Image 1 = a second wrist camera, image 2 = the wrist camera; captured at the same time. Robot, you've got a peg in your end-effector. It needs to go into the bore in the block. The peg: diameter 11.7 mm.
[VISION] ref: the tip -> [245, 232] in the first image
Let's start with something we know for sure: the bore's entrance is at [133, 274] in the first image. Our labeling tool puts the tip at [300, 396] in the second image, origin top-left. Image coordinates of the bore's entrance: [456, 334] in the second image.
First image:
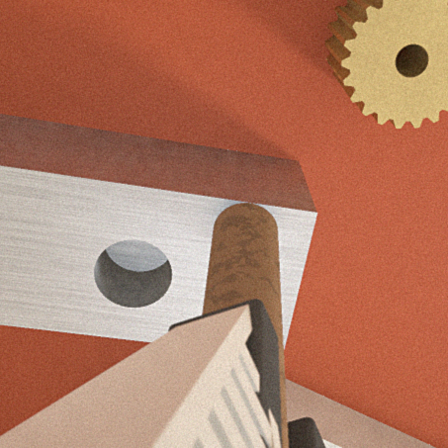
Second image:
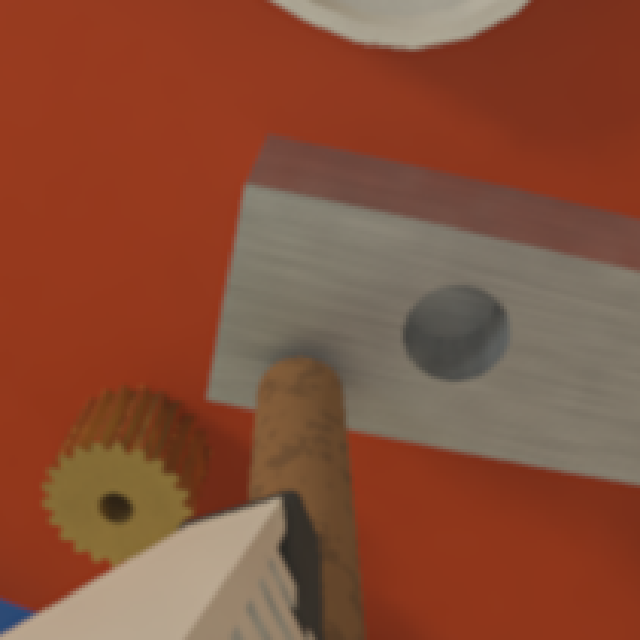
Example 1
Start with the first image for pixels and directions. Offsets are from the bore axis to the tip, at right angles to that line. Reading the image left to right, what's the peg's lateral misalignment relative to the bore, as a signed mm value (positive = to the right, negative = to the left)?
+20 mm
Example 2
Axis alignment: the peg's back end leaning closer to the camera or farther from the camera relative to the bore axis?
farther
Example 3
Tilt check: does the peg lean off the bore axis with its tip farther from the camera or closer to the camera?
closer
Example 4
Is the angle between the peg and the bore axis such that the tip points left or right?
right
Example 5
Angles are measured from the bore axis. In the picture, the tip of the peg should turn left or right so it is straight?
left
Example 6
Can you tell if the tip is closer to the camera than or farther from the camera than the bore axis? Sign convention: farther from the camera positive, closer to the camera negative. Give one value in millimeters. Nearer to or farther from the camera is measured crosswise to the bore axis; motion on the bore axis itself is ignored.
-10
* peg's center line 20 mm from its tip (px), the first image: [243, 293]
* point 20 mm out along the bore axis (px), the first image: [121, 337]
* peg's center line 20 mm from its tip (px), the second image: [300, 475]
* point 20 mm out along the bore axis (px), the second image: [470, 410]
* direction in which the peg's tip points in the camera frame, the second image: [0.00, -0.40, 0.92]
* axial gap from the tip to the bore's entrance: 2 mm
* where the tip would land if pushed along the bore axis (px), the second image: [301, 388]
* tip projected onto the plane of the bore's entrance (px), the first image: [244, 226]
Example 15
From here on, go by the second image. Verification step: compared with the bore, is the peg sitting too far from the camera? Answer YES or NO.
YES
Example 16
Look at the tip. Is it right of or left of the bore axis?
left
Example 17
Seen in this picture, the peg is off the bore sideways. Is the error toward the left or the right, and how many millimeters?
Toward the left, 21 mm
